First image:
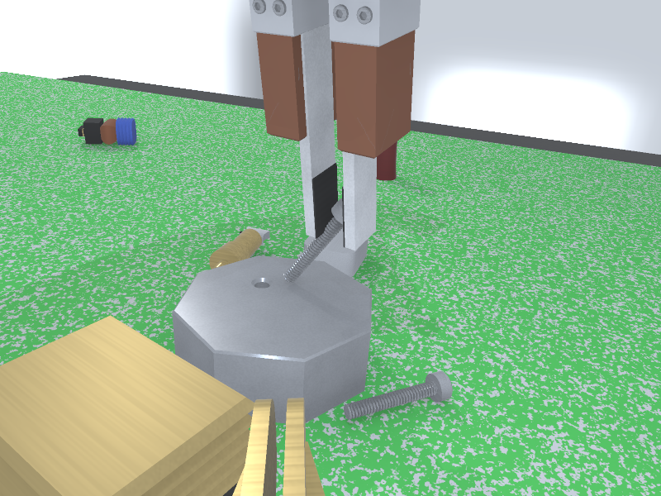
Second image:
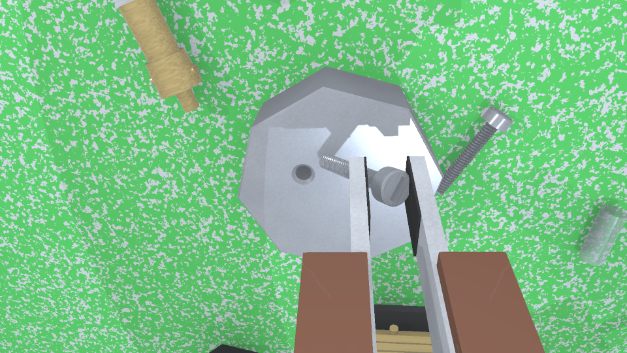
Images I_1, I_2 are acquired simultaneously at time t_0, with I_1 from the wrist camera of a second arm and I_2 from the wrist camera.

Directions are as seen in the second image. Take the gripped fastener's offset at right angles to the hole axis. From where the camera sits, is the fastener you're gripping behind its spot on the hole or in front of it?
In front
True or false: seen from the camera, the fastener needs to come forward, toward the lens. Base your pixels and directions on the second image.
False
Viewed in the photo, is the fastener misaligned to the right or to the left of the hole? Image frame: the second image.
Right
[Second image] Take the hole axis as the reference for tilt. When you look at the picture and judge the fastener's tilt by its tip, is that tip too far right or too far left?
The tip is too far left.
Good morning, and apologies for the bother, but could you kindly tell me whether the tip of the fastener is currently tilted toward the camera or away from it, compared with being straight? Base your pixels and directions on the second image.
Away
